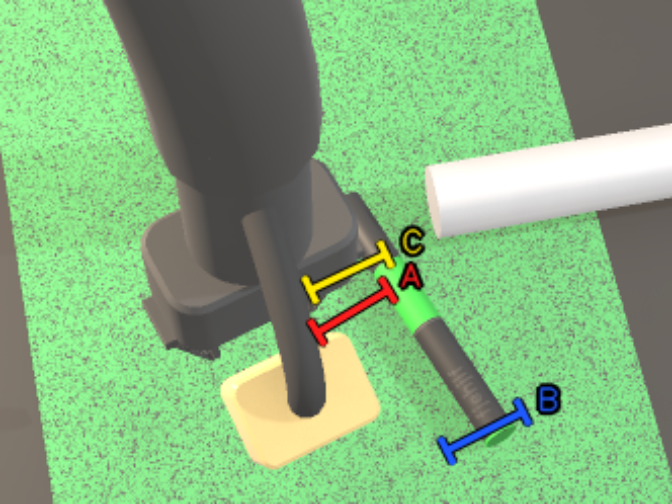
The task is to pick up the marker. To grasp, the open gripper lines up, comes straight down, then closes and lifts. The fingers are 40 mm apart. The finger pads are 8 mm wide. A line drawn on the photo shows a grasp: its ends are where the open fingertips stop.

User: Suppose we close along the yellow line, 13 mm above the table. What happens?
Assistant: A finger hits the marker on the way in.
